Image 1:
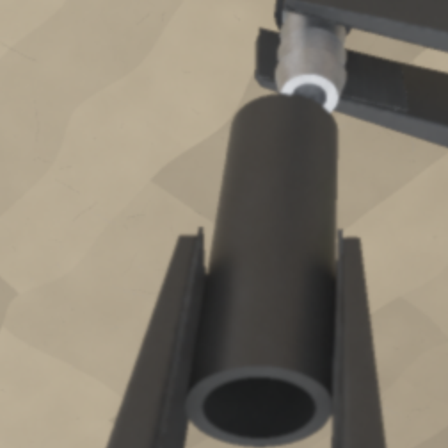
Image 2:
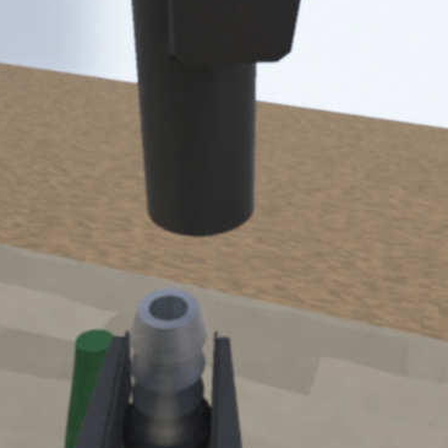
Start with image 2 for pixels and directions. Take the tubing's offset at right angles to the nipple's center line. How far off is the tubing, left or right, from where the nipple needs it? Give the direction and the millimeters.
5.6 mm right
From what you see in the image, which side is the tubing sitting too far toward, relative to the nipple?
The right
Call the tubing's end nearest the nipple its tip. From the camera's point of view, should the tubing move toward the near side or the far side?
Toward the near side.
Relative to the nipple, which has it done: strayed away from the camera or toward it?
away
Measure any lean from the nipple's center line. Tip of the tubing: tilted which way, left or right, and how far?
3° to the right
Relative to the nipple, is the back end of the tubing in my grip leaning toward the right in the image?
No
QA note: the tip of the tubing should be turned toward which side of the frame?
Left
